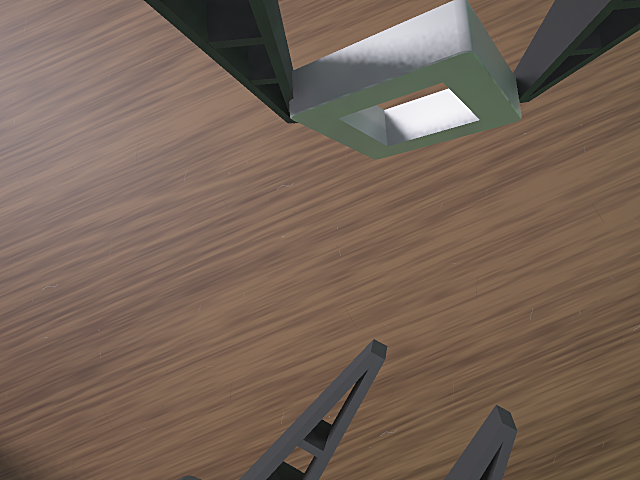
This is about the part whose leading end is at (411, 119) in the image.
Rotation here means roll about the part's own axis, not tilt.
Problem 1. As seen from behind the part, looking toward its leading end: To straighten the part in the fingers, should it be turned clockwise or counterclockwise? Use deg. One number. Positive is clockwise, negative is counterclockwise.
-31.1
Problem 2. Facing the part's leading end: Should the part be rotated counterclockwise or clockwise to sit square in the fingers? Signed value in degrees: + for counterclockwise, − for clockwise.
-31.1
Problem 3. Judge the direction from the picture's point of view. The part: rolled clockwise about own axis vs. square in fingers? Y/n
No
